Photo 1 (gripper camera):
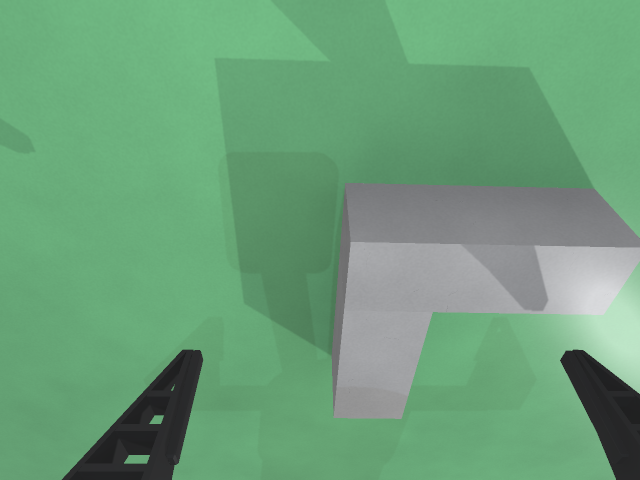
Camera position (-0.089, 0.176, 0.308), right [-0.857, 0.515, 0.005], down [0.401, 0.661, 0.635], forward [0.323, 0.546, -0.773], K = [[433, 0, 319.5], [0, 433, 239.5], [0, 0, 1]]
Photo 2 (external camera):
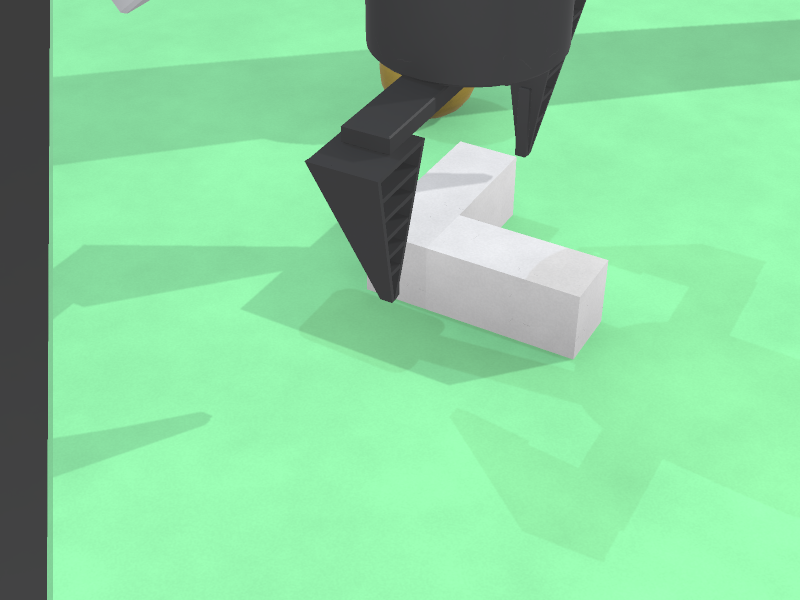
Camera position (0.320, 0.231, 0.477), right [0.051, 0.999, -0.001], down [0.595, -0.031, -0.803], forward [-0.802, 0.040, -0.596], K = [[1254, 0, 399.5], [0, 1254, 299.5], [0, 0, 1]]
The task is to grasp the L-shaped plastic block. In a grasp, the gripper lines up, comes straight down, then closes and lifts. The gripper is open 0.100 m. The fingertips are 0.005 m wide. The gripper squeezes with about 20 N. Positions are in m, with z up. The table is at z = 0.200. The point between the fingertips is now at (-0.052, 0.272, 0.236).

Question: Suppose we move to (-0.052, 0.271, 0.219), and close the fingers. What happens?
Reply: It's held firmly, and lifts cleanly.

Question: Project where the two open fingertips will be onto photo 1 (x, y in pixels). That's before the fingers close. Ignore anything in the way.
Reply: (210, 305) and (537, 306)

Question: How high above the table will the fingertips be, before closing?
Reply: 0.019 m

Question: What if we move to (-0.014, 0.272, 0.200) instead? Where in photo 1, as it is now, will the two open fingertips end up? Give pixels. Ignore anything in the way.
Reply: (142, 306) and (413, 307)

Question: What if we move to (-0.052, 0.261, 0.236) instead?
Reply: (174, 332) and (552, 332)

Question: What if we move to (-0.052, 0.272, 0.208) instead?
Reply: (219, 284) and (525, 284)
